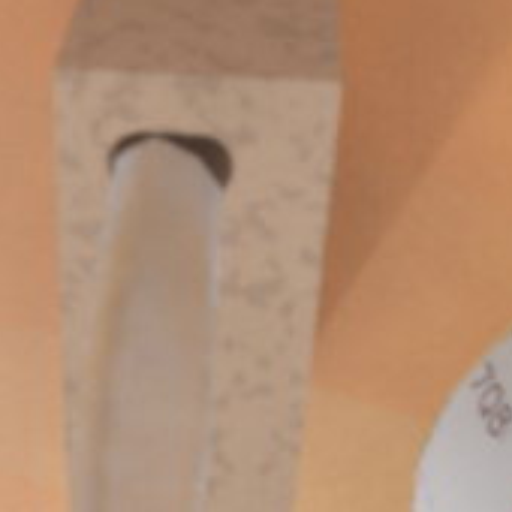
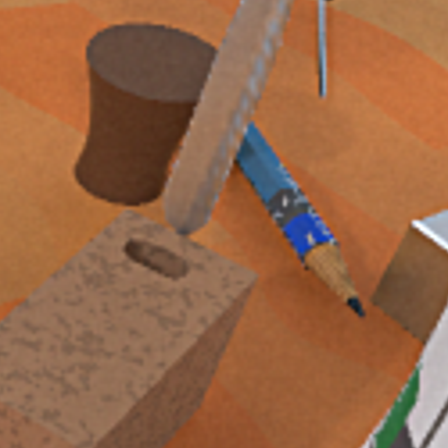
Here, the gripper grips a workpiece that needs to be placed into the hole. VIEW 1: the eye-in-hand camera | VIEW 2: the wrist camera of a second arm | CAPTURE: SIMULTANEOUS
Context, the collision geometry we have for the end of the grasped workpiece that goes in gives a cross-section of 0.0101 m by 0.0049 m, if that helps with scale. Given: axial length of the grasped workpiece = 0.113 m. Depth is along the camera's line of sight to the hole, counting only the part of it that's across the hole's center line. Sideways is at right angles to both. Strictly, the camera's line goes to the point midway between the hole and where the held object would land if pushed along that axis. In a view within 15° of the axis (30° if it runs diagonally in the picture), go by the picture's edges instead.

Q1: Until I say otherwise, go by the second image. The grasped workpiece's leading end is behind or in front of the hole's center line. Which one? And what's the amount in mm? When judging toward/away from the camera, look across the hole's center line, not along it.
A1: behind, 4 mm
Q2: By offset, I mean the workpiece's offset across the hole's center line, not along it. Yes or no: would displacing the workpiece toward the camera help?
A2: Yes
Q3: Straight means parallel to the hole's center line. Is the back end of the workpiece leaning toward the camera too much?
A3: Yes
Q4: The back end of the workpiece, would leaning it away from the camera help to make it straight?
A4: Yes
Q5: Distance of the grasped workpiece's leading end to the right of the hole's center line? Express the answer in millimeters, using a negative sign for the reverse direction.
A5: 2
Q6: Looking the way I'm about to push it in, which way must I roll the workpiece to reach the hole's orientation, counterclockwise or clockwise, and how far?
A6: Counterclockwise, 26°.
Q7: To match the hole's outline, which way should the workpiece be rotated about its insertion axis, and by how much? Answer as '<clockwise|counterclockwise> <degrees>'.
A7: counterclockwise 26
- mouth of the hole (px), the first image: [170, 166]
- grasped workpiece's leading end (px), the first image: [170, 160]
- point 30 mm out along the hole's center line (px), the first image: [139, 345]
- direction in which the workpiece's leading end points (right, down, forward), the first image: [0.08, -0.68, 0.72]
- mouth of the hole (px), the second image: [156, 258]
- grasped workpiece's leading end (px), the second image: [178, 224]
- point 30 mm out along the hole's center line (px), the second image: [206, 125]
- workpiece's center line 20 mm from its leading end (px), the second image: [212, 141]
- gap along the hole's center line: 6 mm
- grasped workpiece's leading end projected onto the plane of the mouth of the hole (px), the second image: [168, 249]
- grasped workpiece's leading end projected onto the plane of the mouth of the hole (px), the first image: [176, 130]
